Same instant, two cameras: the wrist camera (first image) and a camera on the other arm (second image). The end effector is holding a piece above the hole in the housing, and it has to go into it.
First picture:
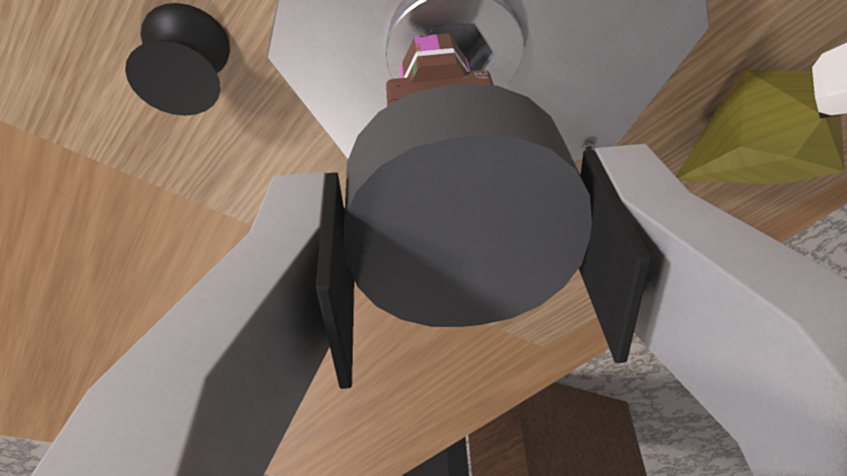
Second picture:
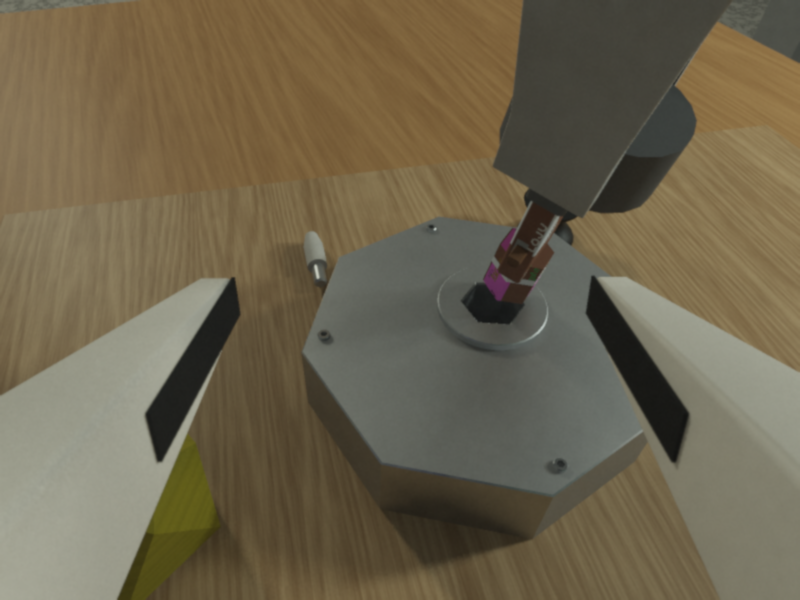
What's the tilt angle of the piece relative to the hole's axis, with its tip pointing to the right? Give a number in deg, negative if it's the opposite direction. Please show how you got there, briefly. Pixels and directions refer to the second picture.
Tip at [507, 284]
30 mm back along its center line: [539, 225]
If it were straight, that would be at [523, 215]
The difference has a component of 17.6 px to the right
At about 3.32 px/mm, that's 17.6 / 3.32 = 5.3 mm
Its tail end leans asin(5.3 / 30) = 10° that way, so its tip points to the left
Answer: -10
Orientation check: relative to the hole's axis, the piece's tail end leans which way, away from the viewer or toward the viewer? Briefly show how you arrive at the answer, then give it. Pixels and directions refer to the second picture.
If it were straight, the piece would be seen about 47° from end-on
It's seen about 43° from end-on
Its tail end leans 47 - 43 = 4° toward the viewer, so its tip points away from the viewer
Answer: toward
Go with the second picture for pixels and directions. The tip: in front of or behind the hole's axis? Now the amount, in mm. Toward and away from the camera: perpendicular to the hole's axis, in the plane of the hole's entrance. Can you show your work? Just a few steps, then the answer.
The second picture: tip at [507, 284], hole at [492, 302]
The first picture: tip at [433, 62], hole at [454, 55]
Let g be the gap along the axis, d the offset away from the second picture's camera, and s the offset to the right in the second picture
s ≈ 3.6 mm
In the second picture it looks 7.2 mm out along the axis: 0.71 g + 0.71 d - 0.01 s = 7.2
In the first picture it looks -6.0 mm across the axis (right is positive): -0.98 d - 0.2 s = -6.0
Solving: g = 4.8 mm, d = 5.4 mm
Answer: behind, 5.4 mm
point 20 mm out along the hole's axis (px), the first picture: [461, 102]
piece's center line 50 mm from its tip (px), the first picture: [452, 163]
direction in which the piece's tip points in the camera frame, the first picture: [-0.07, -0.64, 0.77]
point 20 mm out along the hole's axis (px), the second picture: [501, 259]
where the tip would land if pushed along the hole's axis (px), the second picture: [505, 294]
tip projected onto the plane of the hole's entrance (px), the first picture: [432, 51]
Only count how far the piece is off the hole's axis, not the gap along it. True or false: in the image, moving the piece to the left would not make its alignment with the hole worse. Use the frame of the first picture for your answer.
False
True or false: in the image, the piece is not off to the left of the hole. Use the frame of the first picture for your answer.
False
